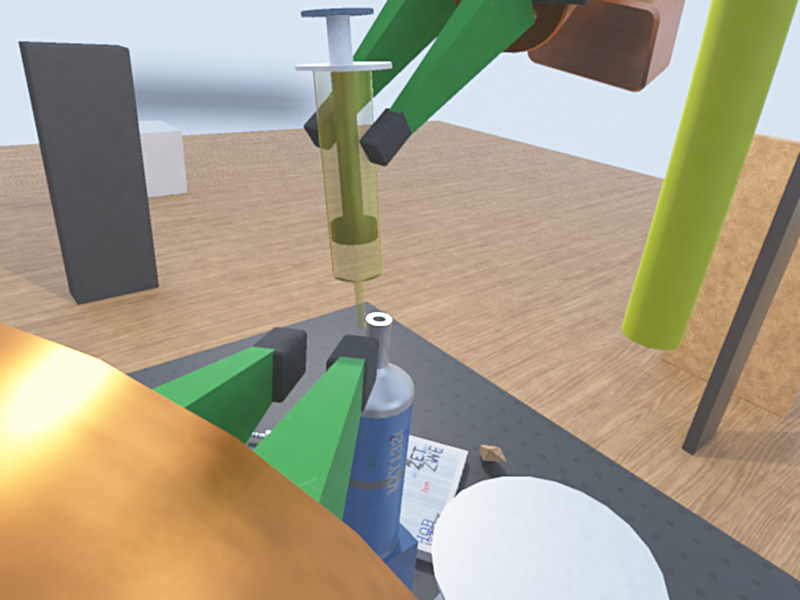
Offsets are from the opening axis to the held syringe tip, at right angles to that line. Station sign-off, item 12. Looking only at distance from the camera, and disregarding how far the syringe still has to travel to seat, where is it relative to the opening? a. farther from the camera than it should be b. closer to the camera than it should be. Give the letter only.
b
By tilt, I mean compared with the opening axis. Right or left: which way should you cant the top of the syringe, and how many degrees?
Right, 7 degrees
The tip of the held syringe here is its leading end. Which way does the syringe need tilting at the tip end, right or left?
Left
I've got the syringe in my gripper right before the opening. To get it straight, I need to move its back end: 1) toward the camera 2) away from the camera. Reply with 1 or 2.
1
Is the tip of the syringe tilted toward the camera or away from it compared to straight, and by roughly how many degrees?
Toward the camera, 2°
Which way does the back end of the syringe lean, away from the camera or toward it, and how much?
Away from the camera, 2 degrees.
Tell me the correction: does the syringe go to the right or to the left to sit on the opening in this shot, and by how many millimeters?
To the right, 6 millimeters
